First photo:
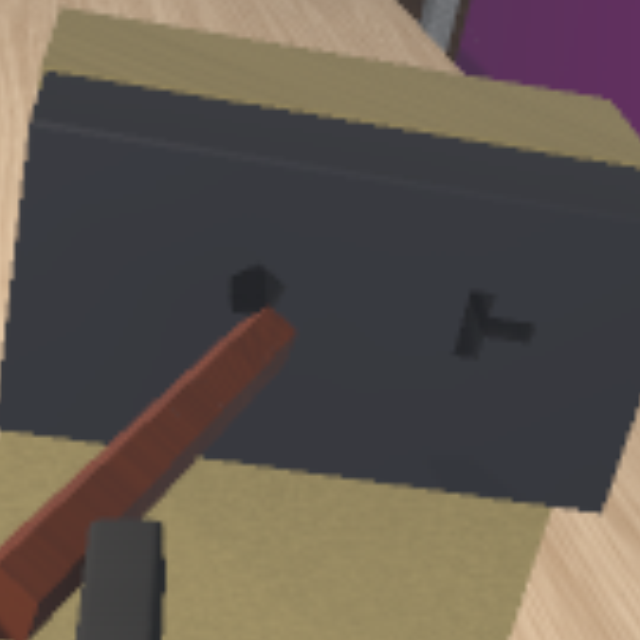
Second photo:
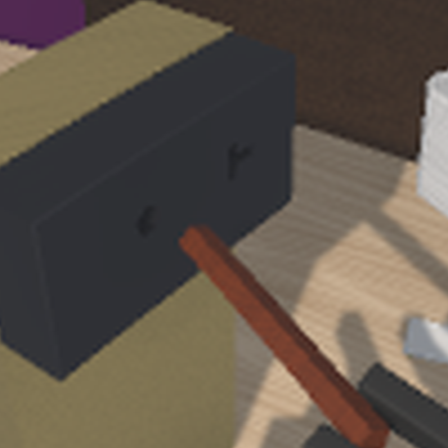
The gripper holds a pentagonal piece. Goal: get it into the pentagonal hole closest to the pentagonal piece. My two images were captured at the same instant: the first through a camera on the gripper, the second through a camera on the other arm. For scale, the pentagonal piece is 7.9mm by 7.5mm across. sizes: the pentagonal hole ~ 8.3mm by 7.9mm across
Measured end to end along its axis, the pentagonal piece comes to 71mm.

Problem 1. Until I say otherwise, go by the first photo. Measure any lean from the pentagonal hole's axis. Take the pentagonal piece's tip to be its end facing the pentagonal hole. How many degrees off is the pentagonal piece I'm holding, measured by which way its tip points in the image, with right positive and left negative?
21°
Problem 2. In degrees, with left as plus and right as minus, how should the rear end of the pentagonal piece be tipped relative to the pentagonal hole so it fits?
-21°
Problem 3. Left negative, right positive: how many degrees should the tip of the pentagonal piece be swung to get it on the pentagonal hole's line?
-21°
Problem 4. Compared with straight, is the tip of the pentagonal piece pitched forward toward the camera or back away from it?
The tip is pitched back away from the camera.
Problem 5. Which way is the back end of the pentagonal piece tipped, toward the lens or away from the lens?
Toward the lens
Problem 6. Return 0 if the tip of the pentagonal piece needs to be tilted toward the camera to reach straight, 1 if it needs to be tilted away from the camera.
0
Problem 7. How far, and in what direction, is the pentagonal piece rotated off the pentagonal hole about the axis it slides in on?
10 degrees counterclockwise
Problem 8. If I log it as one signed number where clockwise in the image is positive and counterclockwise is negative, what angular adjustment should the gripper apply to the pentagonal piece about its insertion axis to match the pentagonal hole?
10°
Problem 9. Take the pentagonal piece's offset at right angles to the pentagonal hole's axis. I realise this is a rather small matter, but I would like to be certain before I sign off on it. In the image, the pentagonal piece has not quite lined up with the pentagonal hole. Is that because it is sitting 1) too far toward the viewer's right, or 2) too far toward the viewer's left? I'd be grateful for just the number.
1
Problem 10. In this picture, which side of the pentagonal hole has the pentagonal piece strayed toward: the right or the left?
It has strayed toward the right.
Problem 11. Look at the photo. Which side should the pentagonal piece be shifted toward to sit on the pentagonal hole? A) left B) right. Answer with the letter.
A
